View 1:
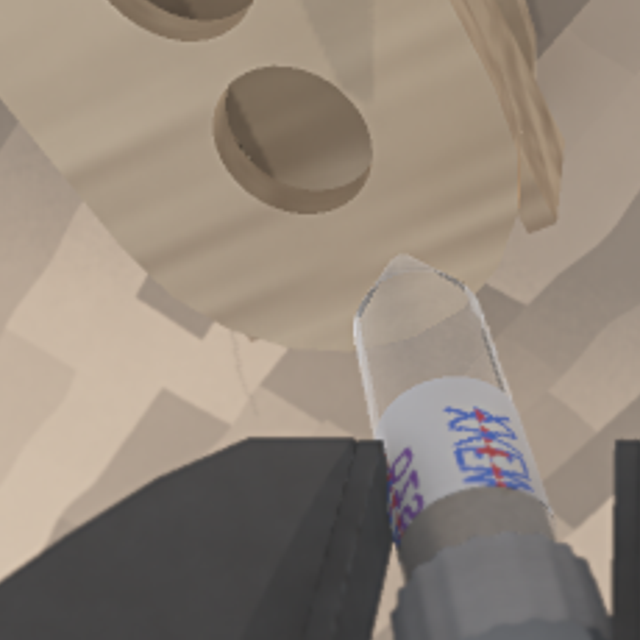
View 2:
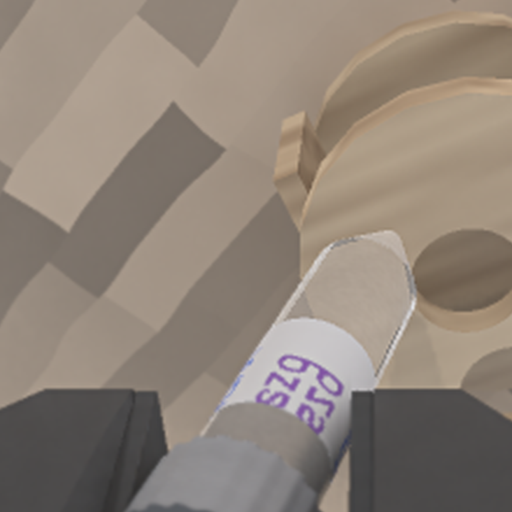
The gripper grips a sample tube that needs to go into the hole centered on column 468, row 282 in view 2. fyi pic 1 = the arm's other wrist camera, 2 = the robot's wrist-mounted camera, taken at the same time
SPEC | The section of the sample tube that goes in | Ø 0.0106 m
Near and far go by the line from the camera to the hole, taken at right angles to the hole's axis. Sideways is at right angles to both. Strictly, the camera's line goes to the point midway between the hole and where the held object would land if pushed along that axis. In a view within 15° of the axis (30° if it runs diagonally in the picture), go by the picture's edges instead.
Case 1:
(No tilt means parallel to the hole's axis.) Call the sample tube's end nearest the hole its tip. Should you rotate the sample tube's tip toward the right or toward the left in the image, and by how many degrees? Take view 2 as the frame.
Toward the left, 16°
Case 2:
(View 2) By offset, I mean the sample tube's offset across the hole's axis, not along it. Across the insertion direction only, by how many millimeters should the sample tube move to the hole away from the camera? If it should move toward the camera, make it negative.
+9.5 mm
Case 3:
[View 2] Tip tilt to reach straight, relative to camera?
2° toward the camera.
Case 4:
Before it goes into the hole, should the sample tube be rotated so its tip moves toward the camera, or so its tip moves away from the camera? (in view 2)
It should be rotated so its tip moves toward the camera.
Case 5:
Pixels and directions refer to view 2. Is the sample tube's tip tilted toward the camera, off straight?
No.
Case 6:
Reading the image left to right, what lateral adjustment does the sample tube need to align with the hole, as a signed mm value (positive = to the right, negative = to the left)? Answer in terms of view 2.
+8.2 mm
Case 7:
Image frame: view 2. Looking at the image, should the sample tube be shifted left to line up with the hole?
No
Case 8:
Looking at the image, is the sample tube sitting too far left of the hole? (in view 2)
Yes
